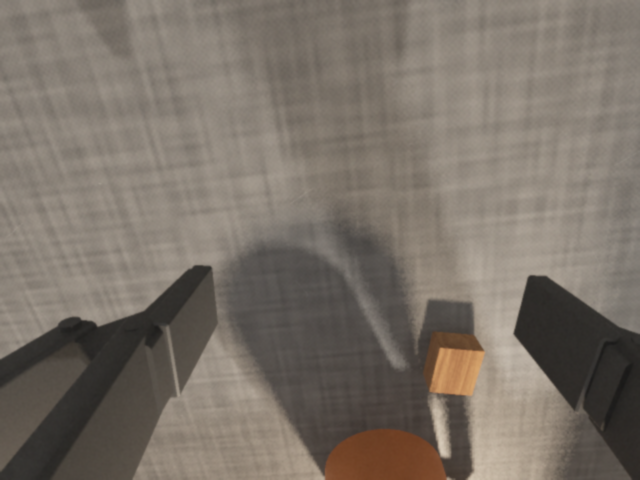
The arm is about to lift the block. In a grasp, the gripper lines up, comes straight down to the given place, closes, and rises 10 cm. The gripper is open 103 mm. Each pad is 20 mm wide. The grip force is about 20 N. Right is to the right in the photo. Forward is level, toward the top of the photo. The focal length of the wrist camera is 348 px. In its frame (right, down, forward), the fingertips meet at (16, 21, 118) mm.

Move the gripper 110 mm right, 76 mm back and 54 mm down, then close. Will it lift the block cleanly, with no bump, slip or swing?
No

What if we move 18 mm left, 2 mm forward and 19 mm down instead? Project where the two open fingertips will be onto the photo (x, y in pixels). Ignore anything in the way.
(183, 266) and (447, 274)

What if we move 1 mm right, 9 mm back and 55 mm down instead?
(253, 255) and (461, 261)

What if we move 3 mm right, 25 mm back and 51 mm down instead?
(258, 288) and (464, 294)

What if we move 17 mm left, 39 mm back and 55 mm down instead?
(224, 307) and (418, 314)
